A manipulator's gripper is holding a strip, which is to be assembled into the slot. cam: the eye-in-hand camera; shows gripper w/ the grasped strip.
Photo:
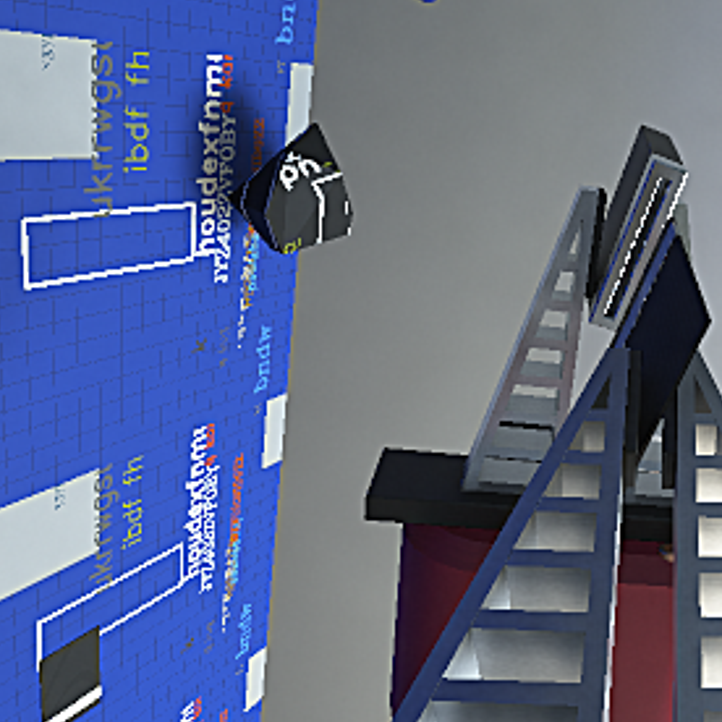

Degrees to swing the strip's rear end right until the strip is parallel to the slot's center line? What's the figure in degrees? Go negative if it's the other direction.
0
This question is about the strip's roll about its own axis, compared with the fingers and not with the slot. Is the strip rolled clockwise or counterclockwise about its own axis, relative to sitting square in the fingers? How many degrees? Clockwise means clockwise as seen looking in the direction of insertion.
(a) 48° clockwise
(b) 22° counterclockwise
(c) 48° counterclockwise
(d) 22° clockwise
d
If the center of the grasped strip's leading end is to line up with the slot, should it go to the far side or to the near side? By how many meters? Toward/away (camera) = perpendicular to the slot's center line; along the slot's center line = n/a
Near side, 0.003 m
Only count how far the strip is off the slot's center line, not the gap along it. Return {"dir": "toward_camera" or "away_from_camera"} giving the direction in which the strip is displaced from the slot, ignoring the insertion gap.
{"dir": "away_from_camera"}
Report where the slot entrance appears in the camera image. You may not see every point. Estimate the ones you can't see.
(636, 251)
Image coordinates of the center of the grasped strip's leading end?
(639, 288)
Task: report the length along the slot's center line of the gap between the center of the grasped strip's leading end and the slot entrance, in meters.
0.012 m
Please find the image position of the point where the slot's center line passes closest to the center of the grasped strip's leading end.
(641, 272)
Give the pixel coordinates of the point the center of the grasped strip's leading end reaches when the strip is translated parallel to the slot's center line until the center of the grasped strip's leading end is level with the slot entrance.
(634, 265)
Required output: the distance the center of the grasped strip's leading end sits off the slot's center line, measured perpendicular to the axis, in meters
0.003 m
